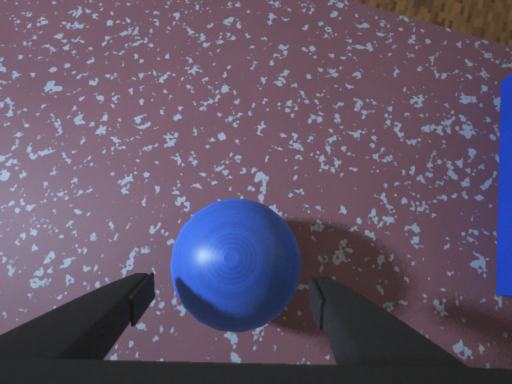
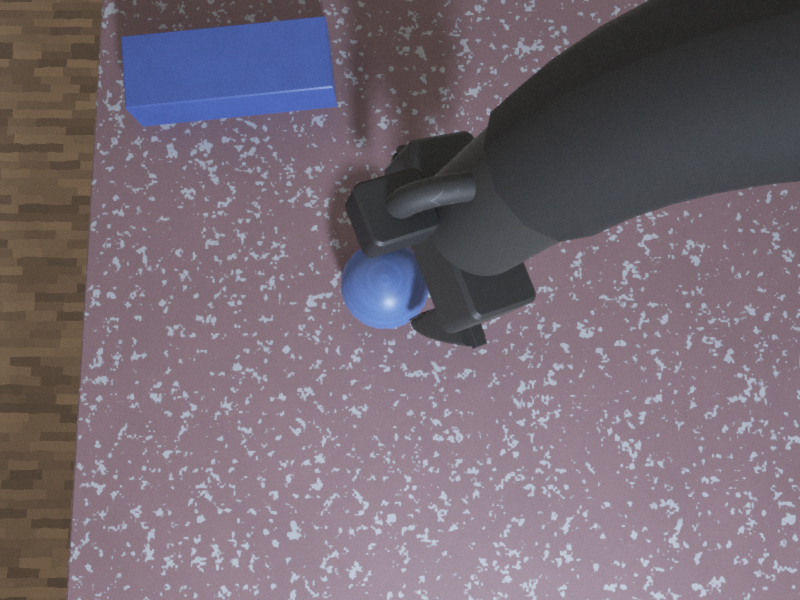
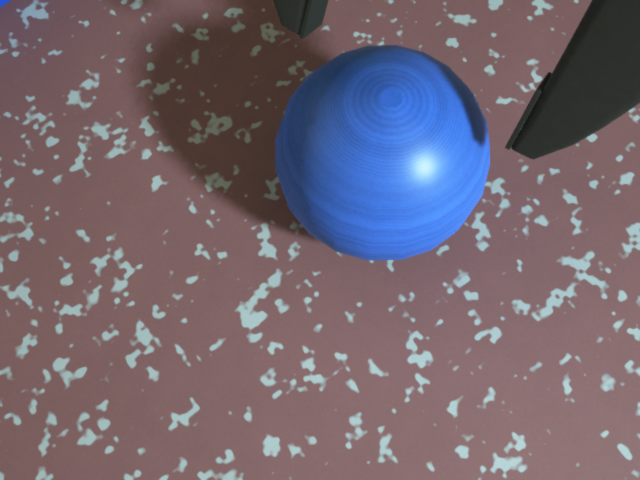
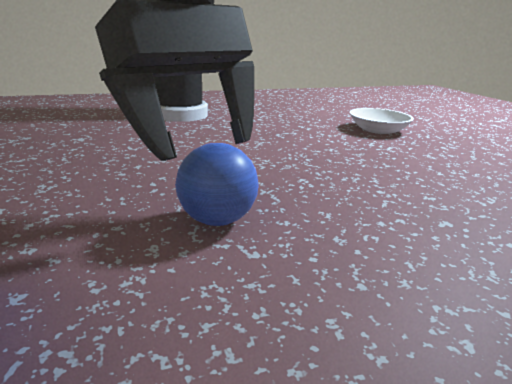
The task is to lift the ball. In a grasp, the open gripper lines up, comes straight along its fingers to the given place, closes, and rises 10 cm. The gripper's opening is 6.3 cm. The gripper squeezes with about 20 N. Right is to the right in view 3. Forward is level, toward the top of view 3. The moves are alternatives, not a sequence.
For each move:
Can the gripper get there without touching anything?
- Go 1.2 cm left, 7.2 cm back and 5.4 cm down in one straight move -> No
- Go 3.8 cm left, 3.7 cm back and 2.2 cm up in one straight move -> Yes
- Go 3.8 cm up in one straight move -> Yes
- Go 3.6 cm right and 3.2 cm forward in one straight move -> Yes
